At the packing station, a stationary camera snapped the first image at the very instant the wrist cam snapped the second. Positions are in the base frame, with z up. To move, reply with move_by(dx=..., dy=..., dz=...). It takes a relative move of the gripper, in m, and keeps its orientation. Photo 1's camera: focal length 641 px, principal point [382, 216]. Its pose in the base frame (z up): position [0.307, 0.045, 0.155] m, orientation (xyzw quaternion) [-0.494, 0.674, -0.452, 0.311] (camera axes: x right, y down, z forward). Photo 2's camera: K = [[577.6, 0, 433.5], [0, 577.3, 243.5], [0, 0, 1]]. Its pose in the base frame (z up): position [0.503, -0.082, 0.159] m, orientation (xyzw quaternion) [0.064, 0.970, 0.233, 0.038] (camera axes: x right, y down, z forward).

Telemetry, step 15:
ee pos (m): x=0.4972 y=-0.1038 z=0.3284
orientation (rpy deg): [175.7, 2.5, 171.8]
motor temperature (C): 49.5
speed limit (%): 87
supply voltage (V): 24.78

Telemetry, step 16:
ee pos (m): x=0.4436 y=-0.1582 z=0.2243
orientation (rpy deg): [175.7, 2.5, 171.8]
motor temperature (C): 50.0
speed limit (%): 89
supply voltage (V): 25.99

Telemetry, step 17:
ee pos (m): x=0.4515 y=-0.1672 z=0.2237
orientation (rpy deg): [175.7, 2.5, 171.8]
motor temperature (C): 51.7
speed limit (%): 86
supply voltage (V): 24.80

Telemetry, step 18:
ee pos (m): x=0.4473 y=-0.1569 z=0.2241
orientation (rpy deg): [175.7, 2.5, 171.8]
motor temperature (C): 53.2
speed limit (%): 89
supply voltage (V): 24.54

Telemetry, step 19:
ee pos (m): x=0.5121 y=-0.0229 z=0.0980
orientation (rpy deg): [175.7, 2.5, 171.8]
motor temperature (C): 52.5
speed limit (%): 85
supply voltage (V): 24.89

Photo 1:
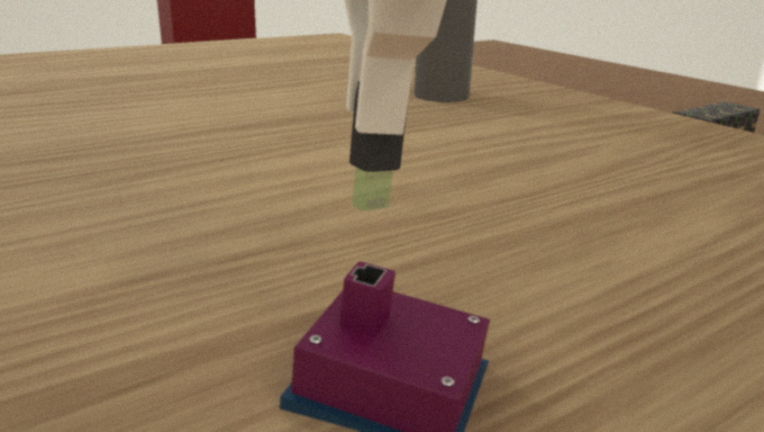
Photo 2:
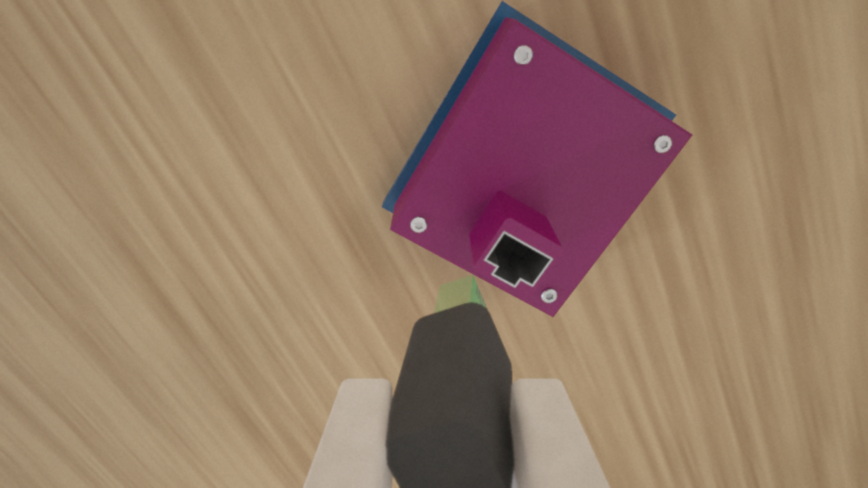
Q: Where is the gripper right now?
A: x=0.5121 y=-0.0229 z=0.0980
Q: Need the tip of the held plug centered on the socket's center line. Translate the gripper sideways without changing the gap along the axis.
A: move_by(dx=-0.0123, dy=0.0018, dz=-0.0006)
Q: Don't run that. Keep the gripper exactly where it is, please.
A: move_by(dx=0.0000, dy=0.0000, dz=0.0000)
